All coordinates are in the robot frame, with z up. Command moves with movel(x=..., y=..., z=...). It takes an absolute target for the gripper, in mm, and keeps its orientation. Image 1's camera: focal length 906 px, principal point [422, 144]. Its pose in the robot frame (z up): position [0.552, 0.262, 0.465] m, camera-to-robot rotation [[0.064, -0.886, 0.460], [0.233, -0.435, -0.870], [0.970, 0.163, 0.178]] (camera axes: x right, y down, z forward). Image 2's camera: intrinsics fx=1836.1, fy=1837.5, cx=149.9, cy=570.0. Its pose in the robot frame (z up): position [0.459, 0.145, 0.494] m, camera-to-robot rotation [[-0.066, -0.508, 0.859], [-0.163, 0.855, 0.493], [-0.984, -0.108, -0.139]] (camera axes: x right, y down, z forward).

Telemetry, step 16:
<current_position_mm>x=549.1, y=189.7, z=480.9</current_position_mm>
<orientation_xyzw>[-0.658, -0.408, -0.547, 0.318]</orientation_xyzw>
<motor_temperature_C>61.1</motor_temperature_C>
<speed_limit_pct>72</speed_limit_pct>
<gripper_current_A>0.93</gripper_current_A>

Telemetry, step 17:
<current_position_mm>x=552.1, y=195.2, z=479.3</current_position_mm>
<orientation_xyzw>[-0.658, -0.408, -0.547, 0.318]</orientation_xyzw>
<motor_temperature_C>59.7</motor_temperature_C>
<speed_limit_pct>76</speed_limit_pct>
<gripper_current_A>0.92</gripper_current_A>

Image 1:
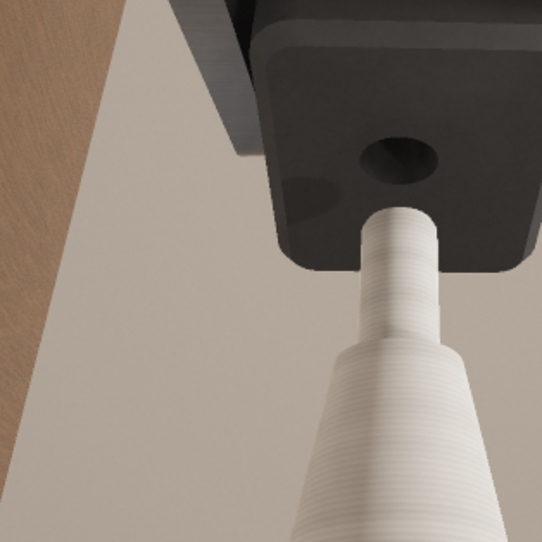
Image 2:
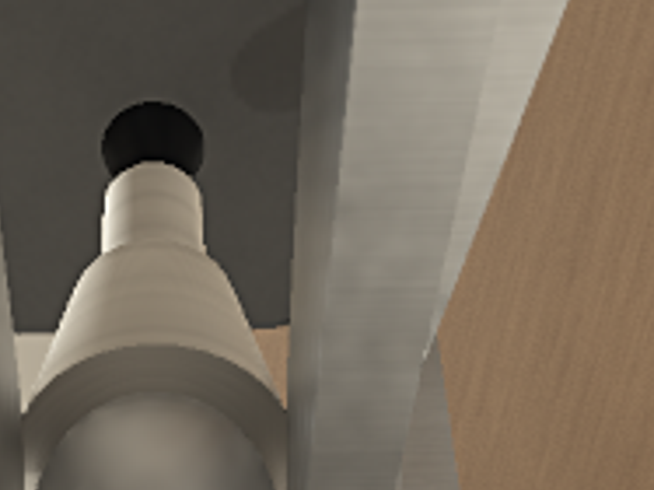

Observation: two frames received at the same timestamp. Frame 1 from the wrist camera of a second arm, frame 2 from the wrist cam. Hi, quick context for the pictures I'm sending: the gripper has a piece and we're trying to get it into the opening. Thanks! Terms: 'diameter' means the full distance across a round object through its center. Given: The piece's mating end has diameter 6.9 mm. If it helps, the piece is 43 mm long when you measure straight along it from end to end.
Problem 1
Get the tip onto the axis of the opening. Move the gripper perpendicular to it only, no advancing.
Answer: movel(x=552.1, y=195.2, z=479.3)
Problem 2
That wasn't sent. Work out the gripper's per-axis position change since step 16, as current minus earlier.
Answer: x=3.0, y=5.5, z=-1.6
